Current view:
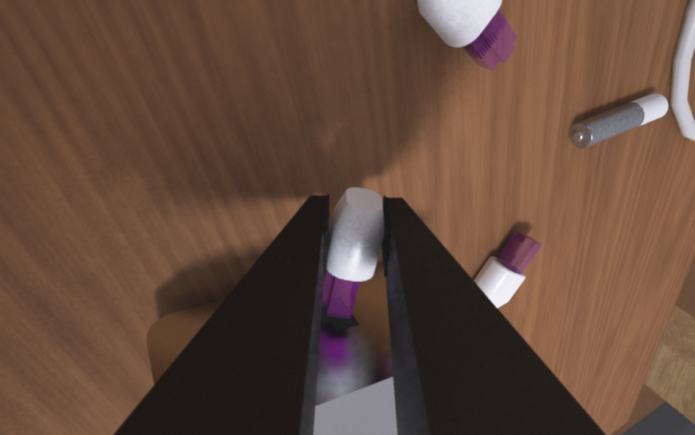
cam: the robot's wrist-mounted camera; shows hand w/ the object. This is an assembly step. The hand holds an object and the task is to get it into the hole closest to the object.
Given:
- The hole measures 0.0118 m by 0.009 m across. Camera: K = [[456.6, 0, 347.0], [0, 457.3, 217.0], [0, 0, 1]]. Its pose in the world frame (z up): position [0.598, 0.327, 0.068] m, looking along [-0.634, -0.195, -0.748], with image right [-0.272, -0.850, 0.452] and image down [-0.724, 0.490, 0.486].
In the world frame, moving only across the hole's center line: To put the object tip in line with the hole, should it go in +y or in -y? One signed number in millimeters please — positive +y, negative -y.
0
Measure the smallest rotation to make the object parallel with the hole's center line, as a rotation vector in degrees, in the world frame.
[0, 0, 8]
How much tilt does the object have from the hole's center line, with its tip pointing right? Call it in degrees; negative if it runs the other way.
-7
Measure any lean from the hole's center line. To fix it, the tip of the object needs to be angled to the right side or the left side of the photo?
It needs to be angled to the right side.
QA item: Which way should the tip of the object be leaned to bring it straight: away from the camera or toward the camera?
The tip should be leaned 3° away from the camera.
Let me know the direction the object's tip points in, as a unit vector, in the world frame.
[-0.86, 0.50, -0.01]
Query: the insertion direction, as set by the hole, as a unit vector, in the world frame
[-0.92, 0.38, 0.00]
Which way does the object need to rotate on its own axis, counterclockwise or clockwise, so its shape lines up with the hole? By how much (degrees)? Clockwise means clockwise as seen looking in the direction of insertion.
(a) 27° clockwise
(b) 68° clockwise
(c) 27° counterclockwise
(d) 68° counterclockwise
c
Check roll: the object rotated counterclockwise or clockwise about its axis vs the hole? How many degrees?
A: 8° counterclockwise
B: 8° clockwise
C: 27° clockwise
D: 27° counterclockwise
C
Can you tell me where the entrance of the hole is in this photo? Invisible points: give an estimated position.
(337, 313)
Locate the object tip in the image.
(338, 304)
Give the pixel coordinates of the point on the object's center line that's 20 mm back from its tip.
(352, 246)
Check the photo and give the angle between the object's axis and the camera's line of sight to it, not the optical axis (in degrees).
52
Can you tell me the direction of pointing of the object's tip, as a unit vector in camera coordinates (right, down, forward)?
[-0.19, 0.87, 0.45]
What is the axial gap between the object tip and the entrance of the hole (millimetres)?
4
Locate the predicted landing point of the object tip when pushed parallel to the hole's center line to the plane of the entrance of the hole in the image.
(338, 314)
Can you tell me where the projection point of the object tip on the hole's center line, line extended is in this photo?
(338, 304)
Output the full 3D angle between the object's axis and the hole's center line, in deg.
8
